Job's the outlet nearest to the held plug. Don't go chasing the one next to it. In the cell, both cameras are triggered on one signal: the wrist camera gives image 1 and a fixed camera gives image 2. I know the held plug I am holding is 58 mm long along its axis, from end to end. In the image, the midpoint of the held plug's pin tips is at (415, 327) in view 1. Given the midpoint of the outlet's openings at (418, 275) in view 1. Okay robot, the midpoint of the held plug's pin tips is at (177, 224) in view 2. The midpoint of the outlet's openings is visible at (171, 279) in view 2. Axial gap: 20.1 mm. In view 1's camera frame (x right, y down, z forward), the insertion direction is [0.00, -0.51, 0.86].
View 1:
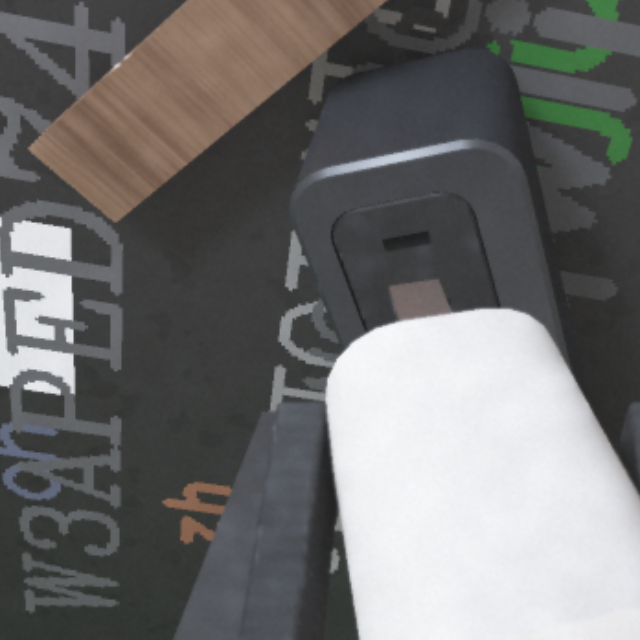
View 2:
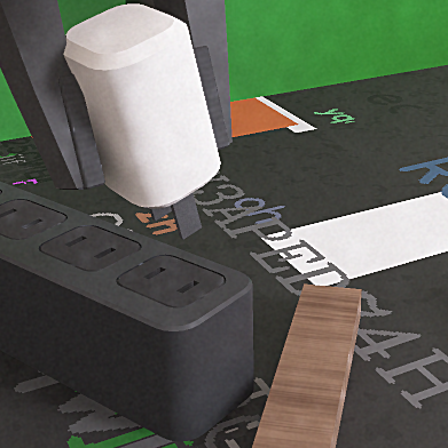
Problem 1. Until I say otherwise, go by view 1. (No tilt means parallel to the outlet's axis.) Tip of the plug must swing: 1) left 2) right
2
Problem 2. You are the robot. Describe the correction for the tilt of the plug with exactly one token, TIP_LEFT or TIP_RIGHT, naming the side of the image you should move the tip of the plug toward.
TIP_RIGHT
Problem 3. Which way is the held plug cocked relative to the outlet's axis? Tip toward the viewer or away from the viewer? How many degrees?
4.4 degrees away
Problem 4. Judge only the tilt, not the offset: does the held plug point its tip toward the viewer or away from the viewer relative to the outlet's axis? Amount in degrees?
4.4 degrees away
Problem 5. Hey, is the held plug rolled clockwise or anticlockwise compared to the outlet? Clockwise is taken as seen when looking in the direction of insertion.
clockwise
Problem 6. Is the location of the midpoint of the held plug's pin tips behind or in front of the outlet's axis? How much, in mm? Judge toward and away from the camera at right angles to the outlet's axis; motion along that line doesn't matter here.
6.2 mm in front
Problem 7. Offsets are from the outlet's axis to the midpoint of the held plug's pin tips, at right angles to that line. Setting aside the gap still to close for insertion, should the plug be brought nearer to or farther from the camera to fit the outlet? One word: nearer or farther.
farther
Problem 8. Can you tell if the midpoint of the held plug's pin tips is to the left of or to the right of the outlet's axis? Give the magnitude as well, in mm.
0.3 mm right
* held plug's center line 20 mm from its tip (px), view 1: (450, 431)
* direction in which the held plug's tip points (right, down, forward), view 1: [-0.25, -0.45, 0.86]
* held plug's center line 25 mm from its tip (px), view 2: (154, 146)
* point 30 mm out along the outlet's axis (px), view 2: (165, 182)
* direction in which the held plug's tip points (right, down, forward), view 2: [0.16, 0.80, 0.57]
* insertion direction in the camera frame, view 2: [0.00, 0.92, 0.40]
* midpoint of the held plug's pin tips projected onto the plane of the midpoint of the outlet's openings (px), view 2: (180, 289)
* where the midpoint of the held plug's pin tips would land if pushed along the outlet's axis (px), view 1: (423, 242)
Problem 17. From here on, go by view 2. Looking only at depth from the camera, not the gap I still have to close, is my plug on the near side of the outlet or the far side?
It's on the near side.
